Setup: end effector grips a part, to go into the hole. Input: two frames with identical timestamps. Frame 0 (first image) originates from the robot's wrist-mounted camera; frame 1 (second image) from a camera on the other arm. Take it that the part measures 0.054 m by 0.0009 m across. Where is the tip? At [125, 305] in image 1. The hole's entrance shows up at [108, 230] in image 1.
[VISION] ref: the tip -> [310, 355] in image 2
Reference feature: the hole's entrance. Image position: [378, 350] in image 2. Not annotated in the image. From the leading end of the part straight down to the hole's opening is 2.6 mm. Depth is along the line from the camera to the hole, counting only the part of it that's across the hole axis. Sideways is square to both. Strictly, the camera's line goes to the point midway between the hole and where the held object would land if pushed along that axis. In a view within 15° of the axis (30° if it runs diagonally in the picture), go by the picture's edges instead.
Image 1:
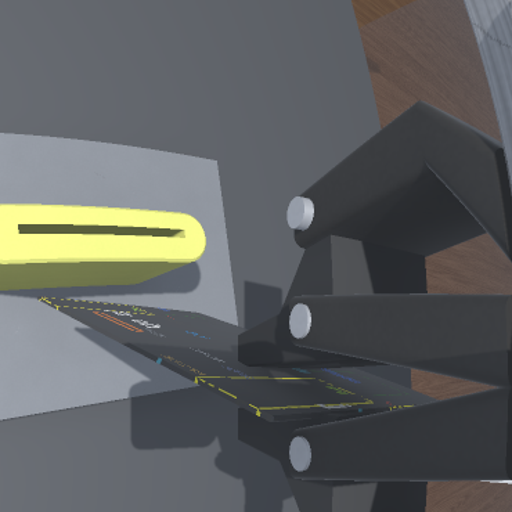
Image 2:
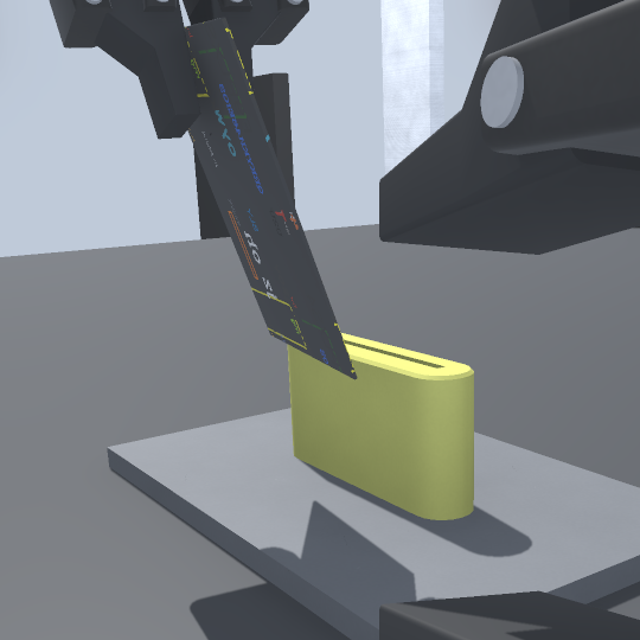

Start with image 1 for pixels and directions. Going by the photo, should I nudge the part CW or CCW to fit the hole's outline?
Nudge it 8° CCW.
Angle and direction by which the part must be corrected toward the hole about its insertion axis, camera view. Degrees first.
8° counterclockwise
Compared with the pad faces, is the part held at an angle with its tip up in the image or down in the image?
up
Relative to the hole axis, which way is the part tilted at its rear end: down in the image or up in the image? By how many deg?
down, 18°
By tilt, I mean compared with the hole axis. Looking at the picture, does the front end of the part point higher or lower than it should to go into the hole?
higher
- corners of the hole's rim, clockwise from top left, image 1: [18, 224], [184, 229], [185, 237], [18, 234]
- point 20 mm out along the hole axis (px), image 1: [142, 208]
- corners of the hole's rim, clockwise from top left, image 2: [320, 336], [328, 335], [445, 366], [437, 368]
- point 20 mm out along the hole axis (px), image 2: [376, 280]
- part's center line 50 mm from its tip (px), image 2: [241, 178]
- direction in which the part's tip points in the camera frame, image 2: [0.32, 0.84, 0.45]
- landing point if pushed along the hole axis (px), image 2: [310, 364]
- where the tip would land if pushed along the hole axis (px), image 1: [121, 307]
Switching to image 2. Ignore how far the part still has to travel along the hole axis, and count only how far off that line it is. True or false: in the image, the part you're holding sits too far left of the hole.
True
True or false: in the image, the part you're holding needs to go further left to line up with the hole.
False
